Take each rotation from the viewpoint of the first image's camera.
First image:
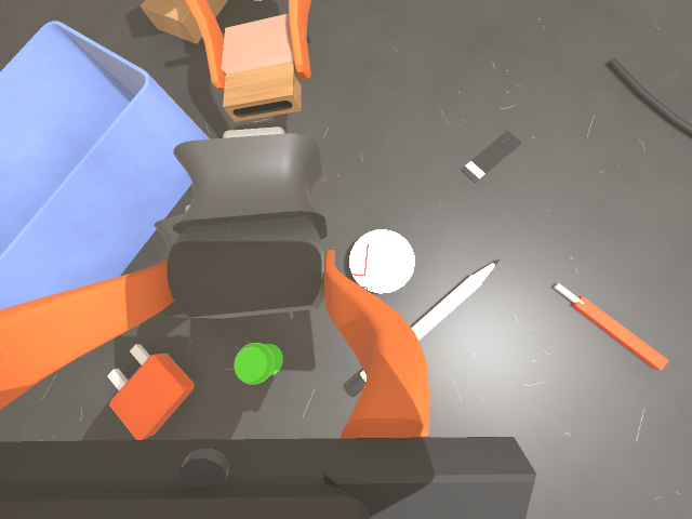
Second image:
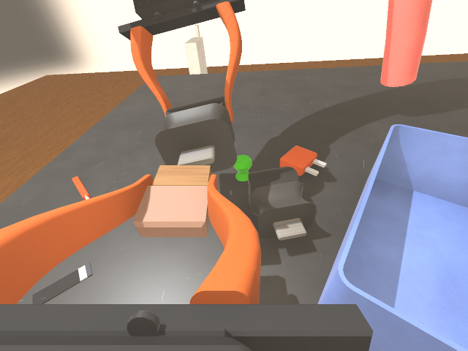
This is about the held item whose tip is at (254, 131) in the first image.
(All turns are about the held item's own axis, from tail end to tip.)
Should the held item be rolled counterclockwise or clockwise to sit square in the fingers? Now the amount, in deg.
Counterclockwise, 0.2 deg
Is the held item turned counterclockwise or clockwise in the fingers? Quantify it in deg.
Clockwise, 0.2 deg
